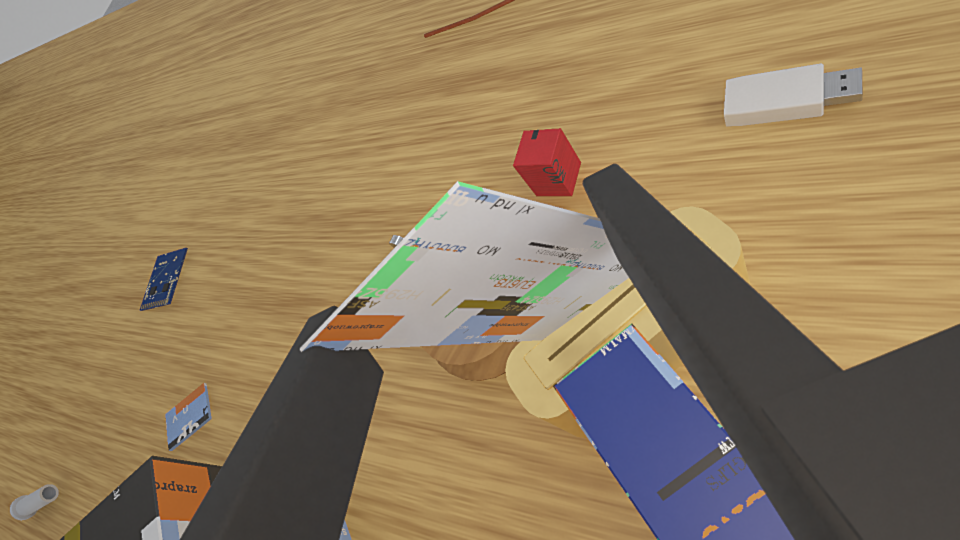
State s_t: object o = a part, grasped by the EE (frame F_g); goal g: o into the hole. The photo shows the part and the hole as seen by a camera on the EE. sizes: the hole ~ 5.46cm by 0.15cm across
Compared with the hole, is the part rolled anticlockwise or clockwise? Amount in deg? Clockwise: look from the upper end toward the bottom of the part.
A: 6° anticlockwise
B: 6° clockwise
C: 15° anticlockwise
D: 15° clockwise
D

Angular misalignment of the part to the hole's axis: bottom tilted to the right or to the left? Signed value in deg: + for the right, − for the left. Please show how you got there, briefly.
Bottom at [604, 293]
50 mm back along its center line: [495, 286]
If it were straight, that would be at [539, 212]
The difference has a component of 54.4 px to the left
At about 4.08 px/mm, that's 54.4 / 4.08 = 13.3 mm
Its upper end leans asin(13.3 / 50) = 15° that way, so its bottom points to the right
Answer: 15

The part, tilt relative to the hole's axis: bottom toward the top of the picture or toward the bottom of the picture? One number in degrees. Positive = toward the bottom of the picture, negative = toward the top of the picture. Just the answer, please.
-16

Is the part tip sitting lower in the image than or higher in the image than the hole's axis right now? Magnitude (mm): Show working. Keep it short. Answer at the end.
Bottom at [604, 293], hole at [612, 304]
Gap along the axis ≈ 12.7 mm
Pushed straight in, it lands at [616, 308]
Its miss has a component of 5.0 px toward the bottom of the picture
Scale that way ≈ 2.92 px/mm
Offset = 5.0 / 2.92 = 1.7 mm
Answer: lower, 1.7 mm
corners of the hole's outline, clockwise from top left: [549, 356], [675, 247], [678, 250], [551, 360]
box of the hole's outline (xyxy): [549, 247, 678, 360]
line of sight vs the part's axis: 30°
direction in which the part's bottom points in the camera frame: [0.67, 0.06, 0.74]
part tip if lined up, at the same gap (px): [600, 289]
